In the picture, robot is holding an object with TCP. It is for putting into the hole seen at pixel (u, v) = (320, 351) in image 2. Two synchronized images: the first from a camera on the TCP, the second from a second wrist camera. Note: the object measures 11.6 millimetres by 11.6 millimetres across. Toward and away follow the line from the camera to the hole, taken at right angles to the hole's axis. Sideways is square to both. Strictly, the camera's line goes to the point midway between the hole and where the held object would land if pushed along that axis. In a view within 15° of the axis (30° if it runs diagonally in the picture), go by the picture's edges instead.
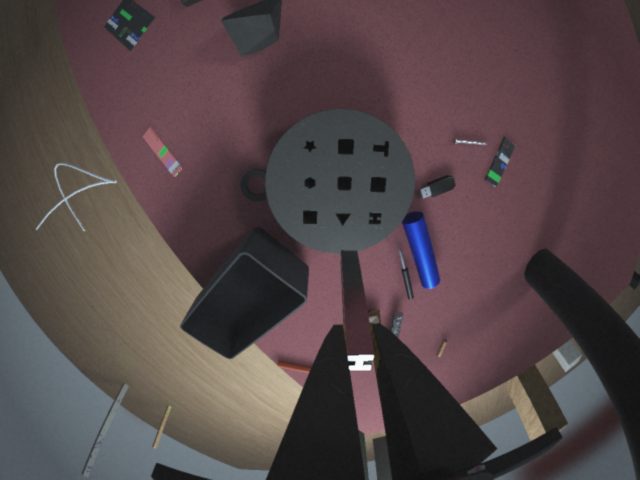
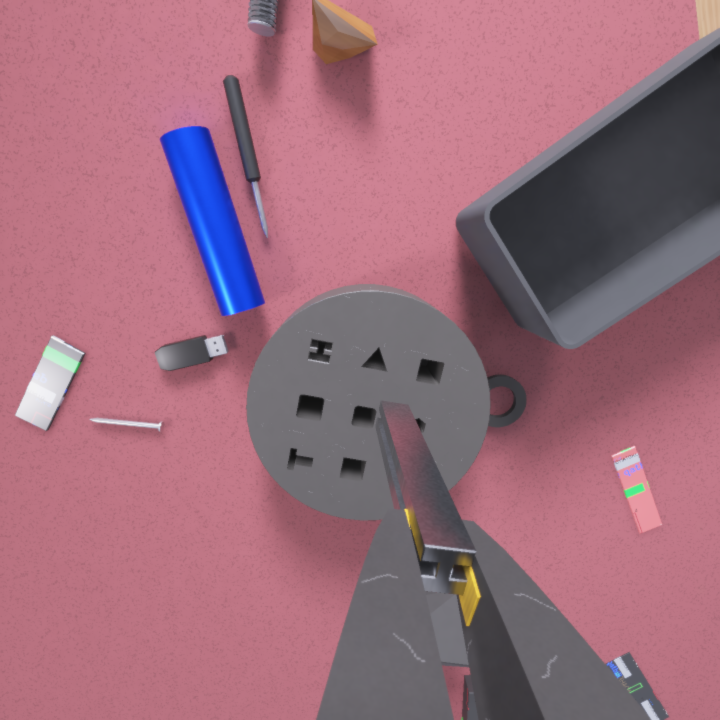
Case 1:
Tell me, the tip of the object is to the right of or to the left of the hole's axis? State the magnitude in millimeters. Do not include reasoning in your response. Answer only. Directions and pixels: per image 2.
right, 34.1 mm

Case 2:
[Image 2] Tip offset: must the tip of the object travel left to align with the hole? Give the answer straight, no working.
yes

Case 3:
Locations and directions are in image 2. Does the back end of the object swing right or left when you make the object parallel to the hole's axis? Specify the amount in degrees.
left, 2 degrees

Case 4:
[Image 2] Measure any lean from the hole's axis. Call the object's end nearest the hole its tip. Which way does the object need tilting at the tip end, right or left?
Right

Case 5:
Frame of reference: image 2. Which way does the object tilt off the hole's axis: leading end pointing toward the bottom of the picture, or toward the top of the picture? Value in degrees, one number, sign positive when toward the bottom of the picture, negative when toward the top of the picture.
0

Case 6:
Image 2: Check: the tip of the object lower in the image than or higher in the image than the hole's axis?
lower

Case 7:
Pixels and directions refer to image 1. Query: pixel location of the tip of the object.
(348, 257)

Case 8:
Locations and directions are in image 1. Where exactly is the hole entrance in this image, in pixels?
(375, 218)

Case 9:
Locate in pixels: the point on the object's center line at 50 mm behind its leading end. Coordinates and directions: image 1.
(353, 303)

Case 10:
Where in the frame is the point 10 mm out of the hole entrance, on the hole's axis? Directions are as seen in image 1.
(377, 222)

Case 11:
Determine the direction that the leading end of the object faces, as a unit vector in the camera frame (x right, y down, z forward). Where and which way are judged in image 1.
[0.04, -0.45, 0.89]

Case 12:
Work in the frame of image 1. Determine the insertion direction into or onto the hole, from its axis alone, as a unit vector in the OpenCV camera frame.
[0.00, -0.45, 0.89]

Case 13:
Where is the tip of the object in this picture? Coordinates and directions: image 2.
(391, 415)

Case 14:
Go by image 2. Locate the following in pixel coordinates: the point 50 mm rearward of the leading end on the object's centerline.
(412, 477)

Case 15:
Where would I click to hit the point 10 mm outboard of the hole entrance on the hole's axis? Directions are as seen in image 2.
(319, 355)

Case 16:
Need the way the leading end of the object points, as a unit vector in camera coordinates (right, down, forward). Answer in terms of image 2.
[-0.06, -0.25, 0.97]

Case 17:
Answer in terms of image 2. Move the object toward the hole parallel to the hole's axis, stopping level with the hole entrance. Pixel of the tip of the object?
(379, 365)

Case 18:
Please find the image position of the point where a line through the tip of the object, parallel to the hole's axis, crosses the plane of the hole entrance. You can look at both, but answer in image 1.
(340, 216)
